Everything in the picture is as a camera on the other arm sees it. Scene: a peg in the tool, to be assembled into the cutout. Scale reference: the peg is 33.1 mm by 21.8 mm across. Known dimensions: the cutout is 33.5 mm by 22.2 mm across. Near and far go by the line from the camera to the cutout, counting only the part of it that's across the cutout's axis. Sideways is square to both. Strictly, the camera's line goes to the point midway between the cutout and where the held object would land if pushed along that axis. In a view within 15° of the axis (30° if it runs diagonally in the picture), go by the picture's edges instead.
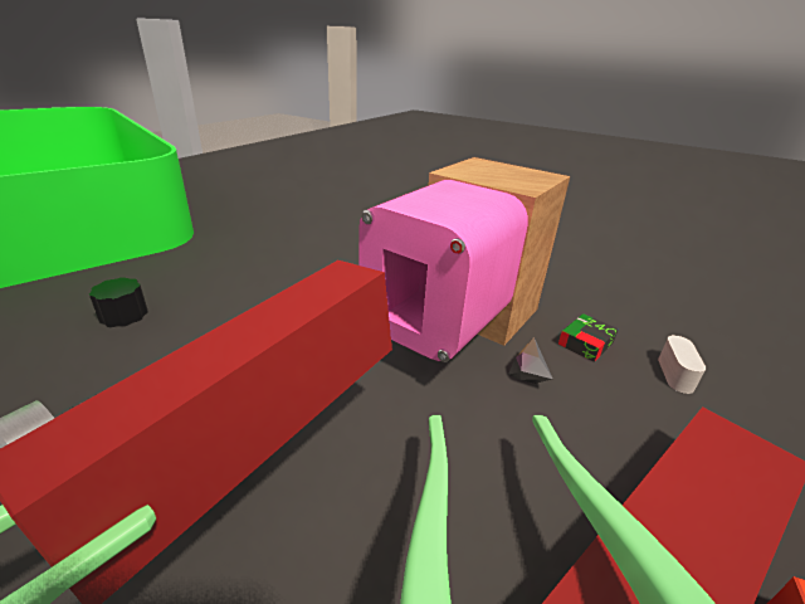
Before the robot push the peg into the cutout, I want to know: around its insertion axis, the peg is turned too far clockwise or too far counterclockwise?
Too far counterclockwise
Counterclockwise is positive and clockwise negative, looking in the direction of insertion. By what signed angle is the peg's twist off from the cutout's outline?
+6°
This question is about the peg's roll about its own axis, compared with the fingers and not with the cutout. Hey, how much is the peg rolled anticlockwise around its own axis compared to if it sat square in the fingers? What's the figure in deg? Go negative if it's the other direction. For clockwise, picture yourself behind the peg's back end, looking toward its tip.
-2
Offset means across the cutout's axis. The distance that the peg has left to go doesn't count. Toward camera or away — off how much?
2.6 mm toward the camera.
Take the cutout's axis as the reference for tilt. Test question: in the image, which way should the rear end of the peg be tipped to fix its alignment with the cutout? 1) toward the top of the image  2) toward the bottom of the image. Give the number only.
1
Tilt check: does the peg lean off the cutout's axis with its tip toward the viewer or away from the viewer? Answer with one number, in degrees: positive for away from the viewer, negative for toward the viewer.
-1
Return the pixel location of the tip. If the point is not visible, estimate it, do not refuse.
[366, 304]
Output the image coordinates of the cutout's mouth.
[402, 292]
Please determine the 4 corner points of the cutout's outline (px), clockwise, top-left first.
[382, 248], [427, 264], [421, 334], [380, 316]
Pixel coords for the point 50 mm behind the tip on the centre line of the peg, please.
[261, 379]
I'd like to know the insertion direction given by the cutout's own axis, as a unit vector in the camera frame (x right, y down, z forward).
[0.60, -0.39, 0.70]
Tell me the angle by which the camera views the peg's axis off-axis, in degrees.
51°
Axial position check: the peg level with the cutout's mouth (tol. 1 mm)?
No
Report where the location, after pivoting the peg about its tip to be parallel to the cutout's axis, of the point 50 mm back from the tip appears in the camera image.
[258, 372]
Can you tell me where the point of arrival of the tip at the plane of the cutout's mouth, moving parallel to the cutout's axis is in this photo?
[401, 282]
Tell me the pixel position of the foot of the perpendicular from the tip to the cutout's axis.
[367, 314]
